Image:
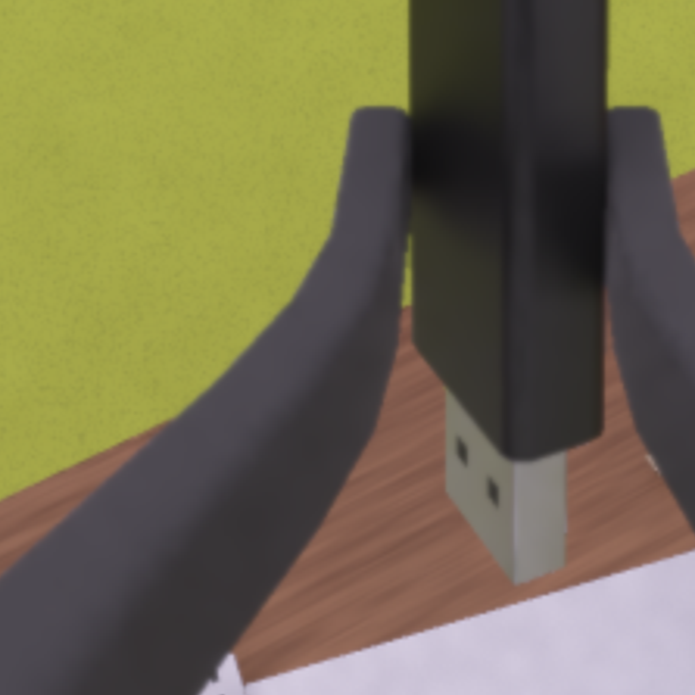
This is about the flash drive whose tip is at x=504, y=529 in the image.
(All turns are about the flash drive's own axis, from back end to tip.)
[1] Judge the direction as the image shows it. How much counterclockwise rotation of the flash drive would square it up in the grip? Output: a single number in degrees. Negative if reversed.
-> -27
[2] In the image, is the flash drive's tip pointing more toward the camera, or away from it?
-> away
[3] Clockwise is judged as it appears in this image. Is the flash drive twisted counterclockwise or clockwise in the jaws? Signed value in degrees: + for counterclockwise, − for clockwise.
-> 27
